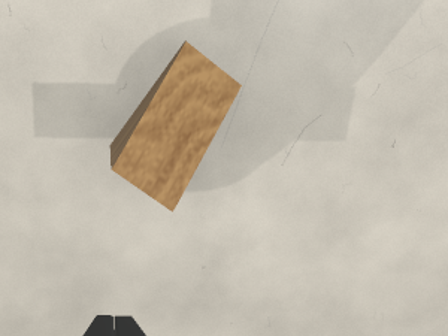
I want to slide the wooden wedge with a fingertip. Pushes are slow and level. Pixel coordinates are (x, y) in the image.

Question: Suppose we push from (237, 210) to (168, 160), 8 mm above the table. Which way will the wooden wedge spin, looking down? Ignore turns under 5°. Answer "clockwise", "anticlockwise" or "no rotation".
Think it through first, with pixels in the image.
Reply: In the image, it goes mostly left.
The center of mass is at (165, 137).
The push's line passes below the center of mass.
Pushing left, below the center of mass, turns it clockwise.
Answer: clockwise
